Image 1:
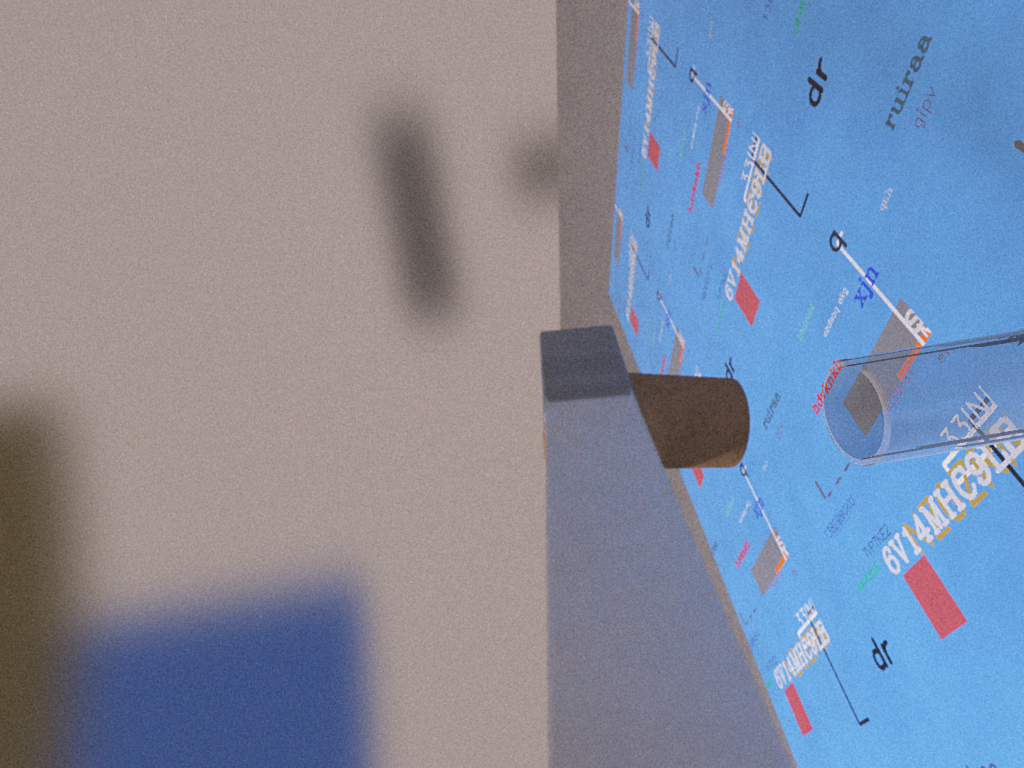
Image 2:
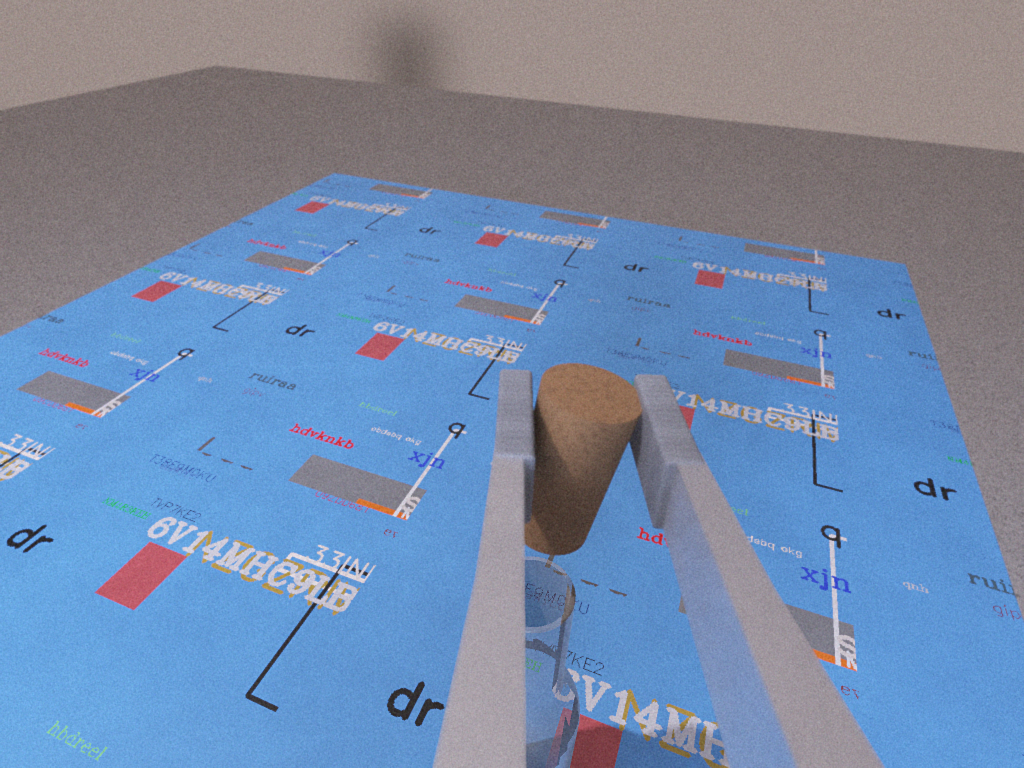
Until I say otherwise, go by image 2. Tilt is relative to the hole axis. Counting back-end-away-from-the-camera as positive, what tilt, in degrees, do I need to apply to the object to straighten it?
-5 degrees
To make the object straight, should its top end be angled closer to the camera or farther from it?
It should be angled closer to the camera.
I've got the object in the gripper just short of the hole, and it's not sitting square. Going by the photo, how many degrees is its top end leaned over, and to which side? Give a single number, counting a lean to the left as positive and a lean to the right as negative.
-9°
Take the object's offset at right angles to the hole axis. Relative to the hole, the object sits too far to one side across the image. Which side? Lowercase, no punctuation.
right
